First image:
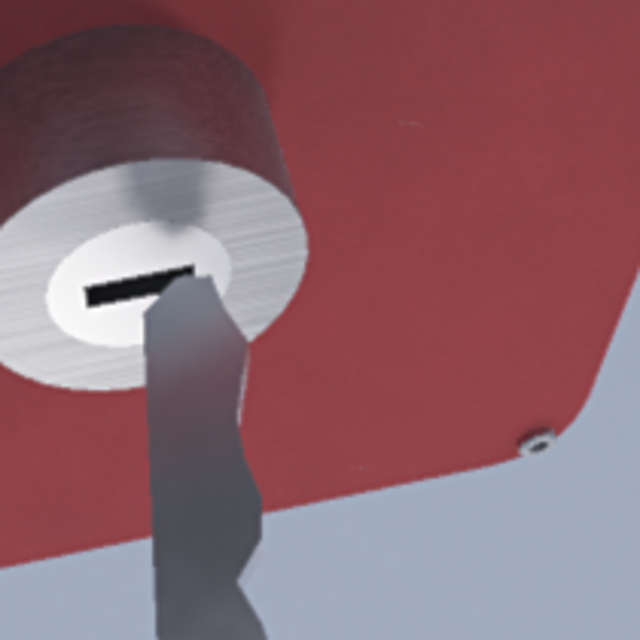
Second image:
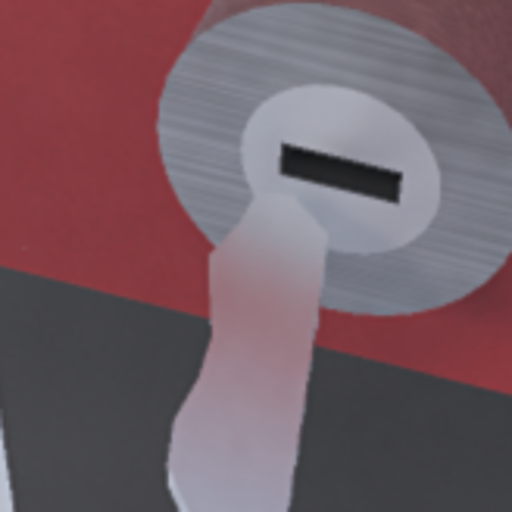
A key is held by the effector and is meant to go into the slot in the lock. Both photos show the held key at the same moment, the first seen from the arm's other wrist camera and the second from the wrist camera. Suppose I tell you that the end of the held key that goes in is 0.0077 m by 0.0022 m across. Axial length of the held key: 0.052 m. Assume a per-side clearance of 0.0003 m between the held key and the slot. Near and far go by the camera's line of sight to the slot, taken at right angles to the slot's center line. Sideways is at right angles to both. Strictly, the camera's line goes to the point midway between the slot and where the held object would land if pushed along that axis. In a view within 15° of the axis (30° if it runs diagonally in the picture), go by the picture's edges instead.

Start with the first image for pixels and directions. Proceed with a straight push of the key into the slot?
Not yet. Swing the key's tail end 8.6° right and 6.8° away from the camera, pivoting on its tip. Move the key 3.9 mm left and 1.5 mm away from the camera. Then slide it straight in.
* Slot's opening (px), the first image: x=139, y=286
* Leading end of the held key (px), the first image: x=195, y=286
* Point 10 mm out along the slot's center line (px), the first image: x=168, y=401
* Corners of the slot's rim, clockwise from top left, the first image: x=82, y=285, x=194, y=262, x=195, y=287, x=86, y=309
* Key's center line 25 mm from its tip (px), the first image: x=214, y=584
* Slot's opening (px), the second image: x=340, y=173
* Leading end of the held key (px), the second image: x=274, y=204
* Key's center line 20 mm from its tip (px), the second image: x=230, y=450
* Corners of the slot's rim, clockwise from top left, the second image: x=281, y=141, x=403, y=172, x=398, y=204, x=279, y=174
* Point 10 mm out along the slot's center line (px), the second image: x=299, y=270
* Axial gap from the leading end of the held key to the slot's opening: 2.4 mm
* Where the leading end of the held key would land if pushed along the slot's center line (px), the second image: x=285, y=182
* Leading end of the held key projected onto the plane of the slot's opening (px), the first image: x=188, y=259
